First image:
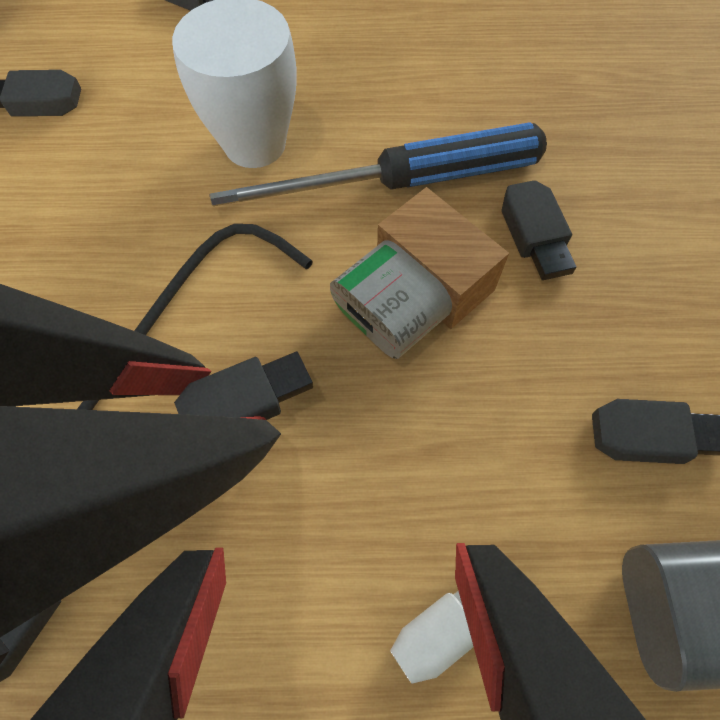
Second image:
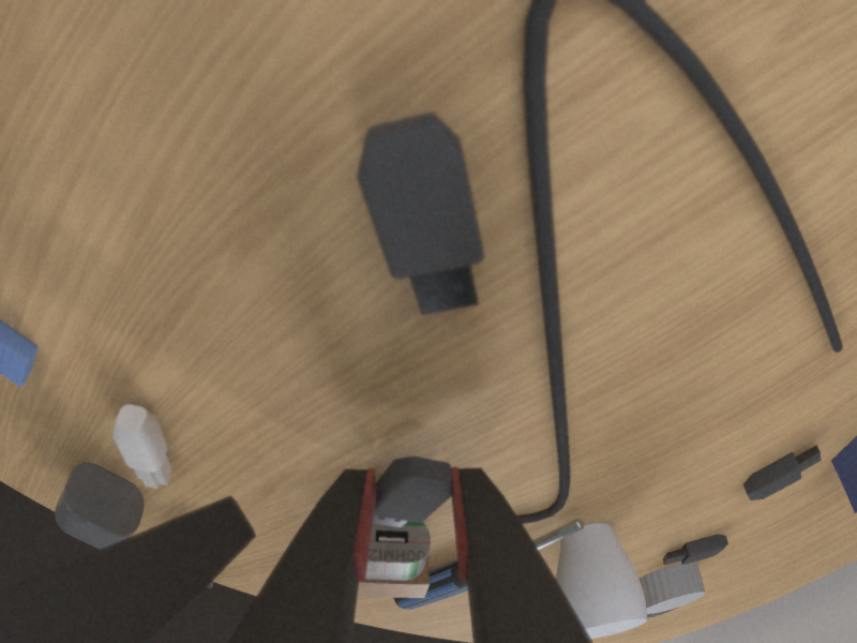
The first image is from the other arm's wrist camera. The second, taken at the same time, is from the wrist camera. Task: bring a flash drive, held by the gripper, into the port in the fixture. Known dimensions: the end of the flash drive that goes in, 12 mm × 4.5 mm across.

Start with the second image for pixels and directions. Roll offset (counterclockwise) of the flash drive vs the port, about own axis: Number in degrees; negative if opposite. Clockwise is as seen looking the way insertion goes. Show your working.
Across its leading end, its midline runs from (366, 516) to (401, 521)
Matched to the port, that would run from (366, 516) to (401, 521)
So it's rolled about 0°
So: 0

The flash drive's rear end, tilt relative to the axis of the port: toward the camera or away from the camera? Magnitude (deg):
toward, 1°

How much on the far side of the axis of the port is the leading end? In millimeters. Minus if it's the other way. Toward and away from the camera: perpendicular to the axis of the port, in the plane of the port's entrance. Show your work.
The second image: leading end at (384, 519), port at (392, 536)
The first image: leading end at (305, 369), port at (359, 317)
Let g be the gap along the axis, d the offset away from the second image's camera, and s the offset to the right in the second image
s ≈ -3.2 mm
In the second image it looks 5.7 mm out along the axis: 0.37 g + 0.93 d + 0.02 s = 5.7
In the first image it looks 23.1 mm out along the axis: 0.95 g + 0.31 d + 0.11 s = 23.1
Solving: g = 26.0 mm, d = -4.2 mm
So: -4.2

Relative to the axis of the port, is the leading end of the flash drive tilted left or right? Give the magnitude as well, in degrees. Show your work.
Leading end at (384, 519)
30 mm back along its center line: (417, 483)
If it were straight, that would be at (387, 476)
The difference has a component of 31.5 px right
At about 3.57 px/mm, that's 31.5 / 3.57 = 8.8 mm
Its rear end leans asin(8.8 / 30) = 17° that way, so its leading end points left
So: left, 17°

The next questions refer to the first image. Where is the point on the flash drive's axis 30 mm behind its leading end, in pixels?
(213, 408)

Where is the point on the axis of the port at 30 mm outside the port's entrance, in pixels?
(290, 374)

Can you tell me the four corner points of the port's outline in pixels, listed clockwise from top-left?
(346, 301), (373, 326), (372, 333), (347, 309)

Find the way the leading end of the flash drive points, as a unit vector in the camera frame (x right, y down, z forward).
[0.90, -0.38, 0.21]

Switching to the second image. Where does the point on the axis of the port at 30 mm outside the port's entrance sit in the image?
(395, 503)

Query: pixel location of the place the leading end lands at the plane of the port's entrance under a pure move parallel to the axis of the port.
(382, 546)

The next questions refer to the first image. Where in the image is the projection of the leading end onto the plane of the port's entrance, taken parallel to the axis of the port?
(367, 318)

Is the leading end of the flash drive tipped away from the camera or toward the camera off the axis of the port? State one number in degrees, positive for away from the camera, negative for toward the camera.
-4

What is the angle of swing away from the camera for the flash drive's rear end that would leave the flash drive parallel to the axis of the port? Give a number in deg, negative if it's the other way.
-4

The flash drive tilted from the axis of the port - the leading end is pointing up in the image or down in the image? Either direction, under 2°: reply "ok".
down

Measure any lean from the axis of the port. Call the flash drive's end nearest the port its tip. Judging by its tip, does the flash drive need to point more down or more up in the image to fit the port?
up
